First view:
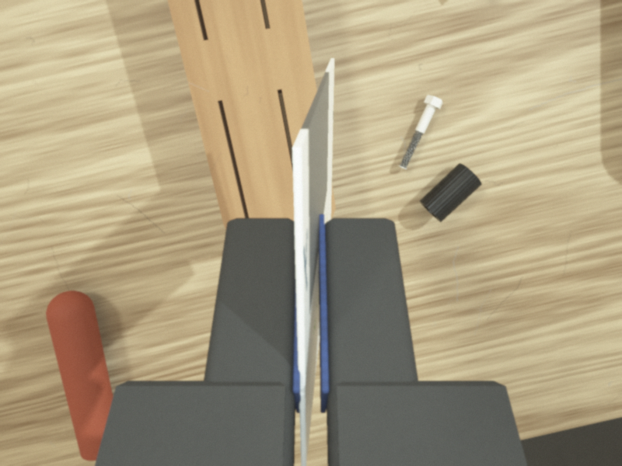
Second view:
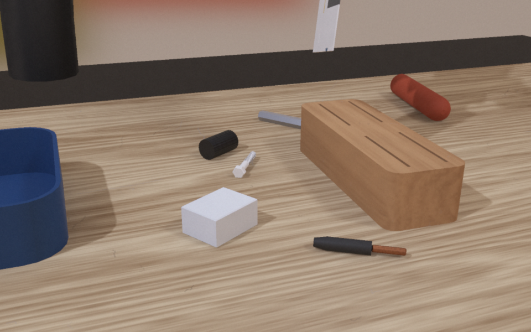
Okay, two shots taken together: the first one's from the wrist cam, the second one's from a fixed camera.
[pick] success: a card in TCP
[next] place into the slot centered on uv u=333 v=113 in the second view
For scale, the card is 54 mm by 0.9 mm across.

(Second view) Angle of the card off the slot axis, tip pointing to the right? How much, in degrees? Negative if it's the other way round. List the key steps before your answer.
Tip at (322, 51)
30 mm back along its center line: (328, 6)
If it were straight, that would be at (324, 6)
The difference has a component of 4.0 px to the right
At about 1.5 px/mm, that's 4.0 / 1.5 = 2.7 mm
Its tail end leans asin(2.7 / 30) = 5° that way, so its tip points to the left
Final answer: -5
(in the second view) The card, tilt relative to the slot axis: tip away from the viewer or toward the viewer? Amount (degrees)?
toward, 14°
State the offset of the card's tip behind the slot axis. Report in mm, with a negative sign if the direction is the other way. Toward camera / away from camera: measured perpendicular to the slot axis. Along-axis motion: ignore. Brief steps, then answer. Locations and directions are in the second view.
Tip at (322, 51), slot at (333, 113)
Gap along the axis ≈ 46.6 mm
Pushed straight in, it lands at (319, 117)
Its miss has a component of 3.8 px toward the viewer
Scale that way ≈ 0.41 px/mm
Offset = 3.8 / 0.41 = 9.3 mm
Final answer: -9.3
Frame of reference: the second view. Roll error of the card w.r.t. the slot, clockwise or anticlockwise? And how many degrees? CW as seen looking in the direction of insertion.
clockwise, 10°
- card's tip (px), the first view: (330, 150)
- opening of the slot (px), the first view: (292, 156)
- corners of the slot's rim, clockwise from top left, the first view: (277, 90), (281, 90), (305, 215), (301, 216)
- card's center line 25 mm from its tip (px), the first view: (326, 178)
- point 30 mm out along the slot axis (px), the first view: (293, 164)
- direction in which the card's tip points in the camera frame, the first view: [0.09, -0.48, 0.87]
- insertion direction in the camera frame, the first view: [-0.06, -0.28, 0.96]
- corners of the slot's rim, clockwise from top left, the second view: (318, 104), (320, 103), (351, 125), (348, 125)
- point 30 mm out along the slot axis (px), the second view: (335, 73)
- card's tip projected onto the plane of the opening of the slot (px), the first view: (319, 140)
